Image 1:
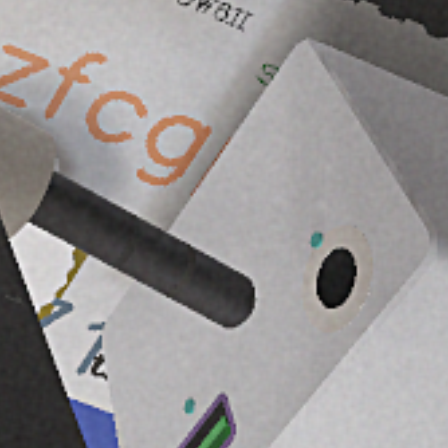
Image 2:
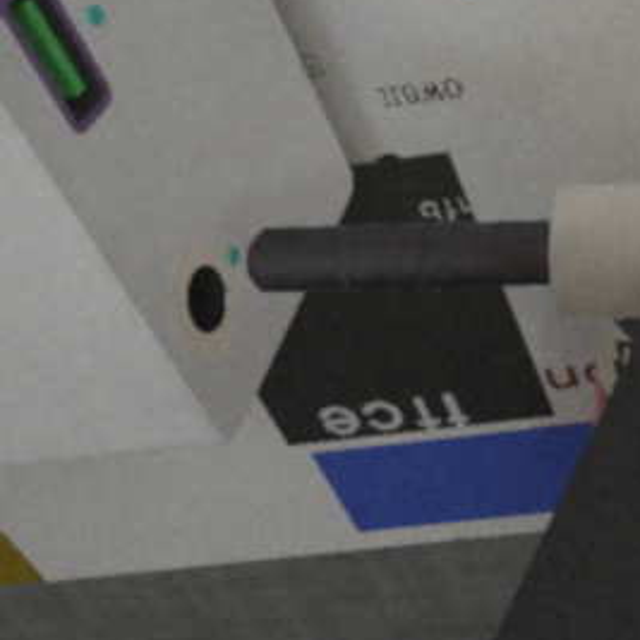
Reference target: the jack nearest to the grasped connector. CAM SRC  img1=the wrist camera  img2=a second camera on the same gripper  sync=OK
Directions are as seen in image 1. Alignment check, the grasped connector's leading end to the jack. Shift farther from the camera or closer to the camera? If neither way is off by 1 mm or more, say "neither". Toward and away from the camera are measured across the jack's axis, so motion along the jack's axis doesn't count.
closer

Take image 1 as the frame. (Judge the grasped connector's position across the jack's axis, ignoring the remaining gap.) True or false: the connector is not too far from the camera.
False

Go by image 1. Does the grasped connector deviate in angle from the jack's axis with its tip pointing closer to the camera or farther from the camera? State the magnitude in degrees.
farther, 4°

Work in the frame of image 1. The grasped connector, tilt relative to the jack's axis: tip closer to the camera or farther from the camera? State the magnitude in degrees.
farther, 4°
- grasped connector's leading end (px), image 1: (242, 305)
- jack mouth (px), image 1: (336, 277)
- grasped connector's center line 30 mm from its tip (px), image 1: (22, 185)
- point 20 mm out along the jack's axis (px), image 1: (182, 216)
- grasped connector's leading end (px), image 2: (256, 260)
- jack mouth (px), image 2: (207, 298)
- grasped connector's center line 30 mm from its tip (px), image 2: (562, 251)
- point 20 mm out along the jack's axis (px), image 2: (392, 276)
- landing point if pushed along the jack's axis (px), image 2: (167, 271)
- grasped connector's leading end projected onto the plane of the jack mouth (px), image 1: (312, 333)
